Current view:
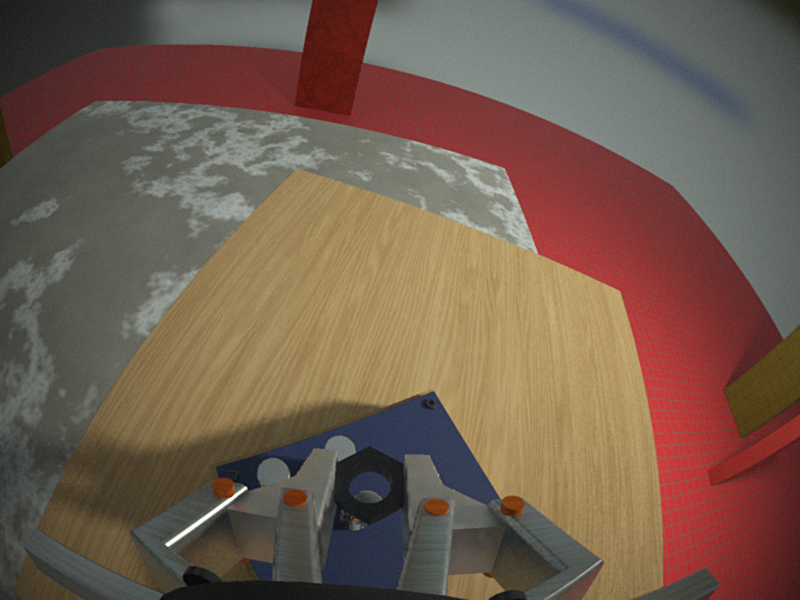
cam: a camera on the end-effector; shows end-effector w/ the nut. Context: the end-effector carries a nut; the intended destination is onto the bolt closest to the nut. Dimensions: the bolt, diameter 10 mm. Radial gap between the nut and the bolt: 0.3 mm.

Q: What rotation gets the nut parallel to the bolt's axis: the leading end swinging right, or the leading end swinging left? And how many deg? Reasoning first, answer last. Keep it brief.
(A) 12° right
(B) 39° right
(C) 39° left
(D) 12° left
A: Leading end at (369, 490)
10 mm back along its center line: (369, 479)
If it were straight, that would be at (377, 482)
The difference has a component of 8.5 px left
At about 4.35 px/mm, that's 8.5 / 4.35 = 2.0 mm
Its back end leans asin(2.0 / 10) = 12° that way, so its leading end points right
Answer: D
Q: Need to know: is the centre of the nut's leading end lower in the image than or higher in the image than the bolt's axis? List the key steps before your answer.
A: Leading end at (369, 490), bolt at (368, 506)
Gap along the axis ≈ 16.3 mm
Pushed straight on, it lands at (359, 501)
Its miss has a component of 4.2 px up in the image
Scale that way ≈ 3.22 px/mm
Offset = 4.2 / 3.22 = 1.3 mm
Answer: Higher
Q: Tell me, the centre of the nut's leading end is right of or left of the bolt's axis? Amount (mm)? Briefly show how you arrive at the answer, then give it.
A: Leading end at (369, 490), bolt at (368, 506)
Gap along the axis ≈ 16.3 mm
Pushed straight on, it lands at (359, 501)
Its miss has a component of 8.3 px left
Scale that way ≈ 3.4 px/mm
Offset = 8.3 / 3.4 = 2.4 mm
Answer: Left, 2.4 mm
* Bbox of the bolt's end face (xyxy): [351, 490, 384, 521]
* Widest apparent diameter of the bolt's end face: 33 px
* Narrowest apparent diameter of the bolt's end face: 30 px
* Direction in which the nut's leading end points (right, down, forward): [-0.06, 0.71, 0.70]
